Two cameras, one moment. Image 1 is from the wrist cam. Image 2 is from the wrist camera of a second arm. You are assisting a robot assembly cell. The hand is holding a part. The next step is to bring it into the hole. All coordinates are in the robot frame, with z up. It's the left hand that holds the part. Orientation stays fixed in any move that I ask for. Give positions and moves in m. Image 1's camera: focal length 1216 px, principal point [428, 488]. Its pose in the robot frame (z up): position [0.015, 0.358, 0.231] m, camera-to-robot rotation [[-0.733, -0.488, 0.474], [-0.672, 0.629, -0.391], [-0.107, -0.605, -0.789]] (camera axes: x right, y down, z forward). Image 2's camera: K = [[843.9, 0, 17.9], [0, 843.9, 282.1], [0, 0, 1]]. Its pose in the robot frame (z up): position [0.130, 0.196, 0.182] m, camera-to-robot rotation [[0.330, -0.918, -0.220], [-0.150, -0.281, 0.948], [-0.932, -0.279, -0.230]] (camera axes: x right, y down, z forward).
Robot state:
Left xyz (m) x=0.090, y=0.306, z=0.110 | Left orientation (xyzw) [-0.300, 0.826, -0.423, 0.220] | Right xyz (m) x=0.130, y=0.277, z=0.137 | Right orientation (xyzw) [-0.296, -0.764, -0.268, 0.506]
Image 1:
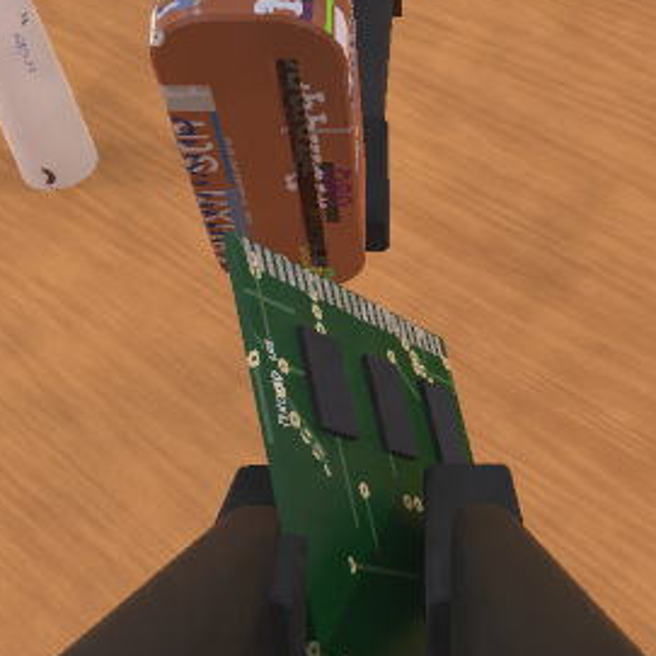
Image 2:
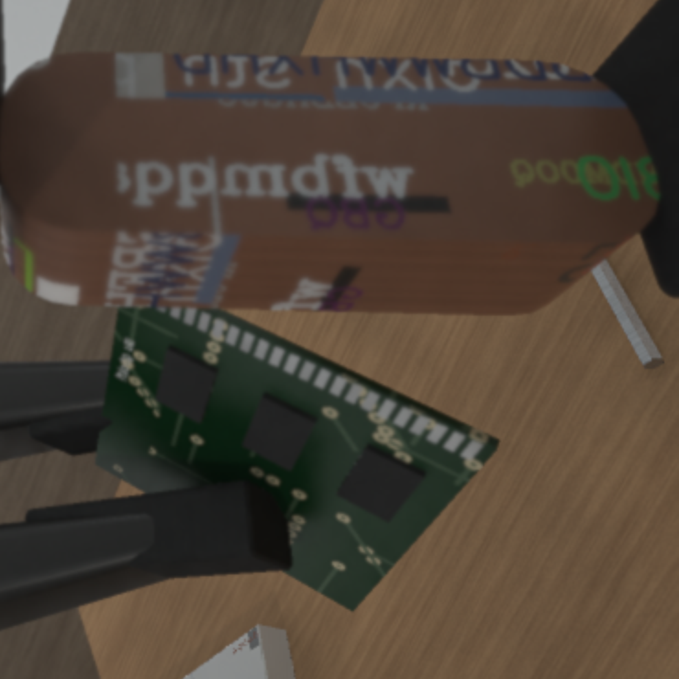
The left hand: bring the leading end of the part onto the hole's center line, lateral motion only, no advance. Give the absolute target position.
x=0.092, y=0.310, z=0.115
